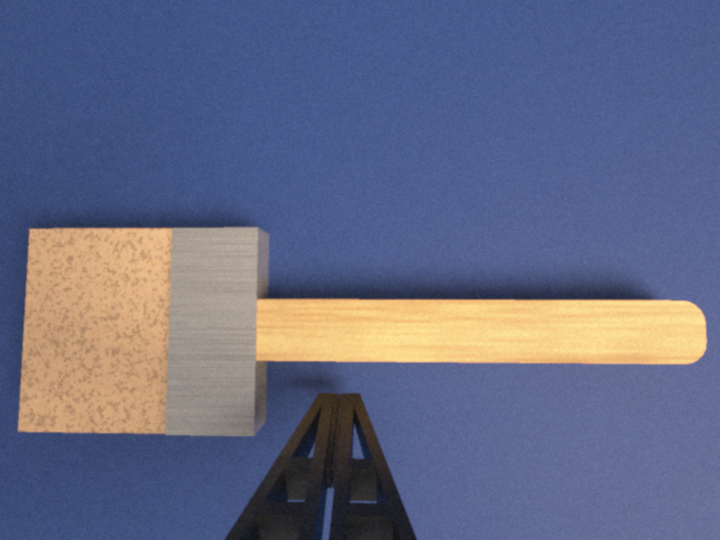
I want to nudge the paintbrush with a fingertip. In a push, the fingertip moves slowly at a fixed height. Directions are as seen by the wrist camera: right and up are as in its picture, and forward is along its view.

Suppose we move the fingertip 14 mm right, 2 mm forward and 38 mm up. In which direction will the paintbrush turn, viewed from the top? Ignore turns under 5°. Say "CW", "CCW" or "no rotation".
CCW
